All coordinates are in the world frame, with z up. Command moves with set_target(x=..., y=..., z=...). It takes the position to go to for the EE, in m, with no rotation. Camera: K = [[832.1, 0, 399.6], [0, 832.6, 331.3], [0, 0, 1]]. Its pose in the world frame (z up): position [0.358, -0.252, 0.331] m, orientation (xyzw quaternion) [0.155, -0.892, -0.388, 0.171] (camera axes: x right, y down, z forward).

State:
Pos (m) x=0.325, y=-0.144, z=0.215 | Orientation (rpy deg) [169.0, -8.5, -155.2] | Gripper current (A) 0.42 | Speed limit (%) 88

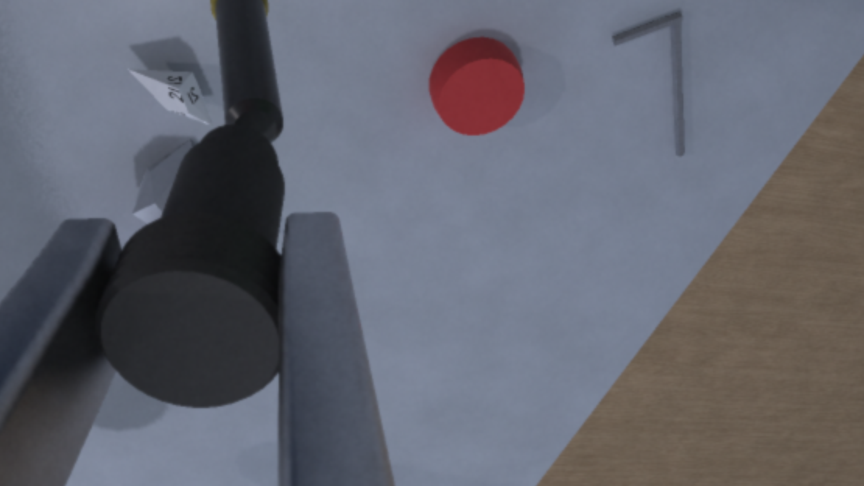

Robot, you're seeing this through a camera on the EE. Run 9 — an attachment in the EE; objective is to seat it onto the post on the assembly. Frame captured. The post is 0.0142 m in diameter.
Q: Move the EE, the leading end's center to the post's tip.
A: set_target(x=0.320, y=-0.146, z=0.202)
